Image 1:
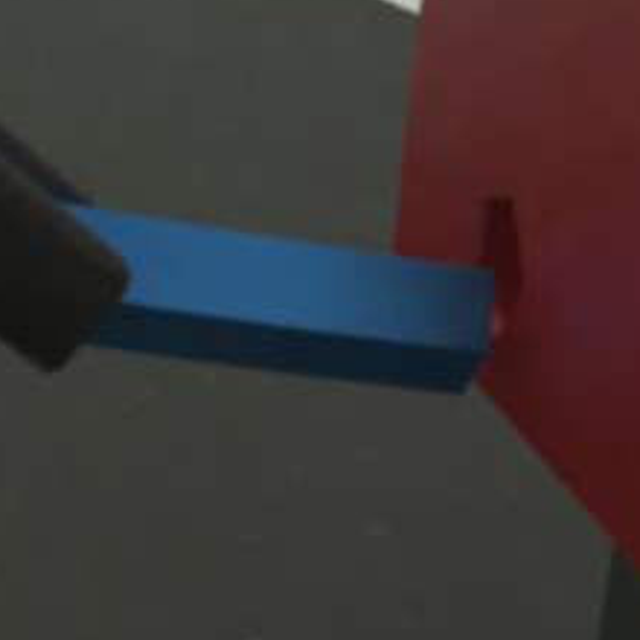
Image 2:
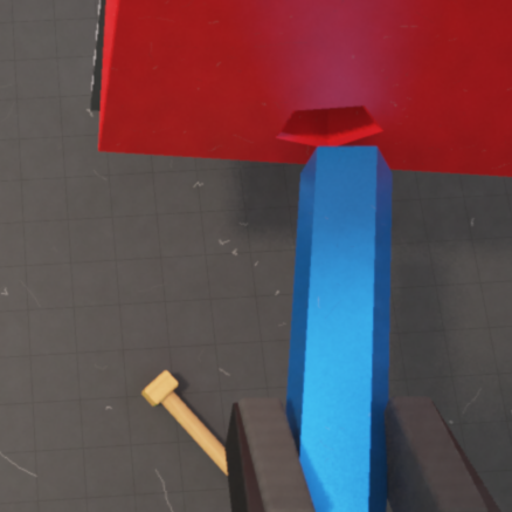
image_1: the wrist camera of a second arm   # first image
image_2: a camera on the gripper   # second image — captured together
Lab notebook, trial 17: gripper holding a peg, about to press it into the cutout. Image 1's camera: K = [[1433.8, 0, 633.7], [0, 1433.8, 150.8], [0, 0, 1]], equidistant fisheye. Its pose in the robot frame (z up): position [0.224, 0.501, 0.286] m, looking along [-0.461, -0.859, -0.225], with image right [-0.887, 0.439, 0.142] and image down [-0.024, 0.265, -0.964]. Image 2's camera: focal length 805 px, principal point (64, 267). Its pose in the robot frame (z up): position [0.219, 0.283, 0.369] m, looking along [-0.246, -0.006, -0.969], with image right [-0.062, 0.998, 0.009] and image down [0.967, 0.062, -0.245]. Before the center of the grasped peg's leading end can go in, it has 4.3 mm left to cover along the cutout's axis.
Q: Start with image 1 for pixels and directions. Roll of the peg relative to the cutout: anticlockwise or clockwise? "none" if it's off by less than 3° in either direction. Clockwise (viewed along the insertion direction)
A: none
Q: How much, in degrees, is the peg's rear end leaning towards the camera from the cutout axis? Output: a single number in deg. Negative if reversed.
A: -3
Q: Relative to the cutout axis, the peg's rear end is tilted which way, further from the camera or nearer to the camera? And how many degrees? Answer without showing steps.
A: Further, 3°
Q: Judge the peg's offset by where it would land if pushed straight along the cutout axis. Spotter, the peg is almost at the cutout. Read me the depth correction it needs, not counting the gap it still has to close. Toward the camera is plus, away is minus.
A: -2.9 mm
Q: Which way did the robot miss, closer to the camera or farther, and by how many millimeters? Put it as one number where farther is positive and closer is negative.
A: -2.9 mm
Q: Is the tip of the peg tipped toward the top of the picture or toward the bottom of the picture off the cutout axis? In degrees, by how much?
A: Down, 9°
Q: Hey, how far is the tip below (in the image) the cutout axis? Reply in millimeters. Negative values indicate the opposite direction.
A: 8.8
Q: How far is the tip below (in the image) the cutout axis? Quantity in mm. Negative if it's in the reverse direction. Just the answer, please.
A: 8.8
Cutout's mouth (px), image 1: (495, 260)
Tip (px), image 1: (474, 326)
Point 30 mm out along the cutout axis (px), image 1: (278, 261)
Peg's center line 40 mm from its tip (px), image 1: (173, 283)
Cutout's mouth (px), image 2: (328, 127)
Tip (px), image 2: (346, 163)
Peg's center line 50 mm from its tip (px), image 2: (336, 409)
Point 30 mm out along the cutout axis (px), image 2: (331, 278)
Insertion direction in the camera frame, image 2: [0.06, -0.97, 0.25]
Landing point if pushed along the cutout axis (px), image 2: (345, 143)
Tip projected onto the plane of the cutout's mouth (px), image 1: (505, 325)
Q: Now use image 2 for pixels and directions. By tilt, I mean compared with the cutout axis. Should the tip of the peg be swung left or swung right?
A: It should be swung left.
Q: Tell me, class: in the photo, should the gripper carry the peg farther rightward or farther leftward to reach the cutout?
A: It should carry it farther leftward.
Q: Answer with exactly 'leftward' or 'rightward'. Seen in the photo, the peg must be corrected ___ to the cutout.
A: leftward
